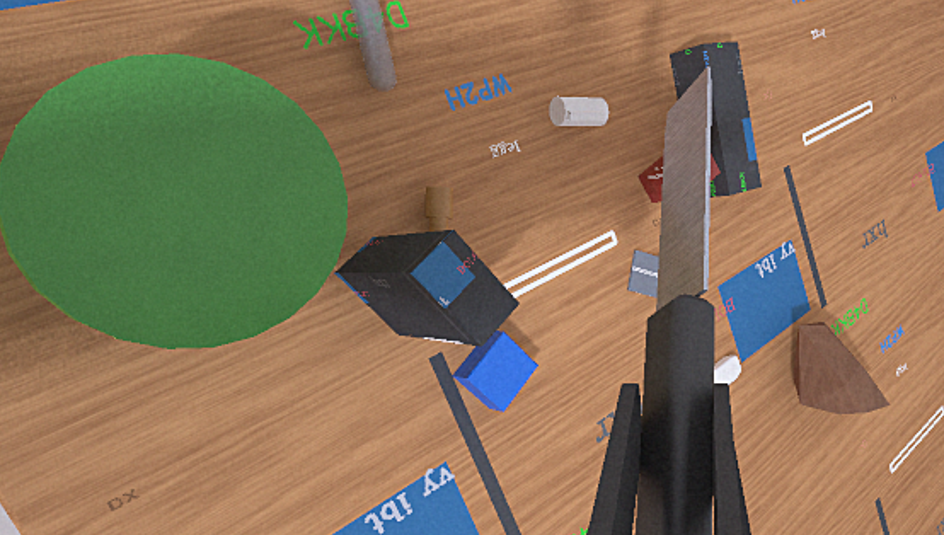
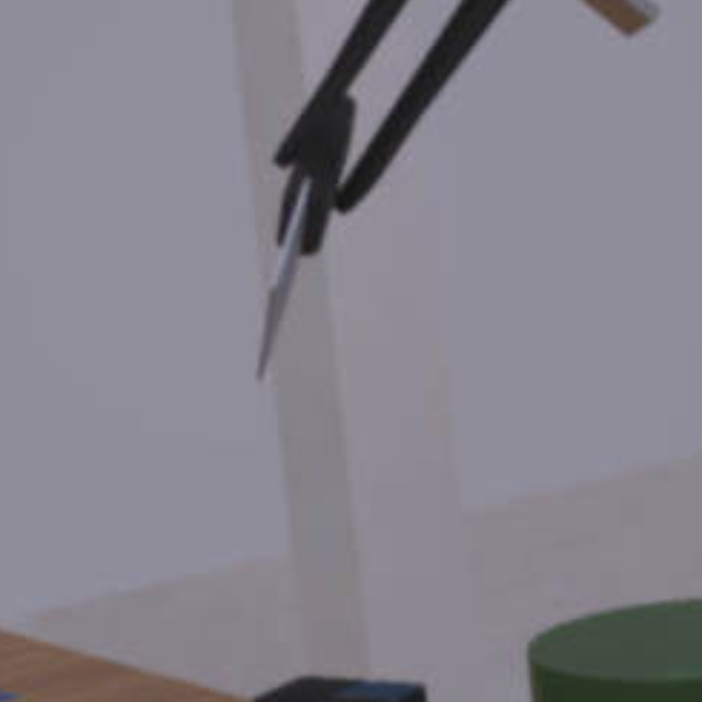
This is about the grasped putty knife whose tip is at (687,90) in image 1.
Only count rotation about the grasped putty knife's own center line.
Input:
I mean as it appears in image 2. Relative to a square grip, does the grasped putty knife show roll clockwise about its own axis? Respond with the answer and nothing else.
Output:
No
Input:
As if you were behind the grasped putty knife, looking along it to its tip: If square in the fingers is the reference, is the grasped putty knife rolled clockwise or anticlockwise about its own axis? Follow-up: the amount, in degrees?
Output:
Clockwise, 30°
